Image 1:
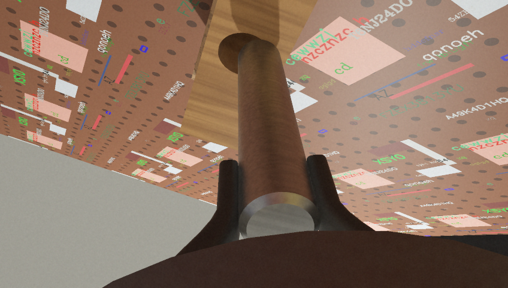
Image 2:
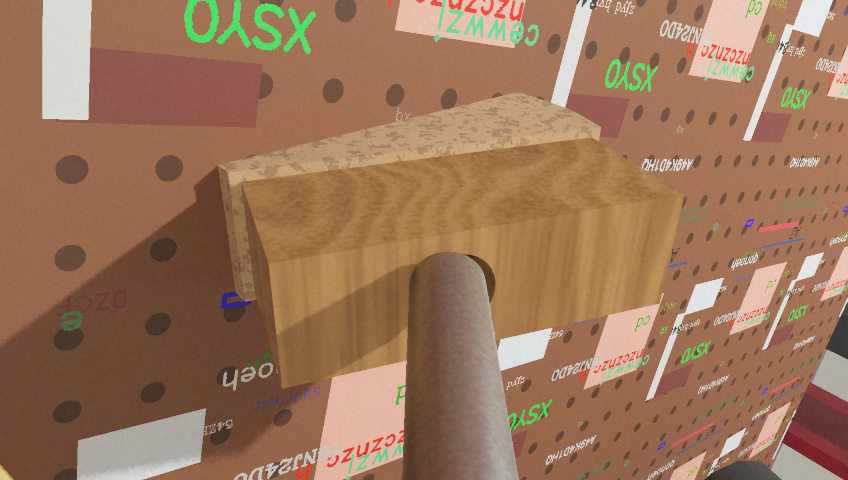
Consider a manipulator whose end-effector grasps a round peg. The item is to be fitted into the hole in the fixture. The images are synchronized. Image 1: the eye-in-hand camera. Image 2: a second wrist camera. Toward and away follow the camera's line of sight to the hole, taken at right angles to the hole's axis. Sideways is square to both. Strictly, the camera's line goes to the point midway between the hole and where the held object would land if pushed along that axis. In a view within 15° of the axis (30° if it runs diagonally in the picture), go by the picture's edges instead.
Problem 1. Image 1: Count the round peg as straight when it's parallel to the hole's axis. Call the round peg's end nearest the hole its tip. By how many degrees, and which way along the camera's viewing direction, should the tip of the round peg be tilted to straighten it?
20° toward the camera

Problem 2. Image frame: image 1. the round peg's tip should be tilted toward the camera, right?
yes

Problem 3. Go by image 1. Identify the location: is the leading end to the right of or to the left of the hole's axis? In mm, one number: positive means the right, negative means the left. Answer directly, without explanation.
6.1

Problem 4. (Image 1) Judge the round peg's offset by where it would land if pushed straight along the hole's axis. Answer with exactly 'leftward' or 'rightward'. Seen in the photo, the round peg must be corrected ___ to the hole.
leftward

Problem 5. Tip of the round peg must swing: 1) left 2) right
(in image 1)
2

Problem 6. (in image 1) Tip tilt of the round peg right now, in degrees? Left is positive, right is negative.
+6°

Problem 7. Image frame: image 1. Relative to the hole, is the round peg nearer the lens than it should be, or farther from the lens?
Nearer

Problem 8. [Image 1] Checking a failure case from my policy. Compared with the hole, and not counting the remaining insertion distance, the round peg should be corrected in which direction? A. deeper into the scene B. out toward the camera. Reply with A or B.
A
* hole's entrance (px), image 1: (244, 55)
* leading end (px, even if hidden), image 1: (259, 59)
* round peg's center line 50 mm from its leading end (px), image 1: (266, 122)
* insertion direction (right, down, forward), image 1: [0.13, -0.78, 0.62]
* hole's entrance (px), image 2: (453, 294)
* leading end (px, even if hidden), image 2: (447, 282)
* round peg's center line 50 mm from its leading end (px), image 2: (457, 439)
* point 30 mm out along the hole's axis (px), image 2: (512, 375)
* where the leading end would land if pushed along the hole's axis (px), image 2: (442, 276)
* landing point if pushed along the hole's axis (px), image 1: (259, 54)
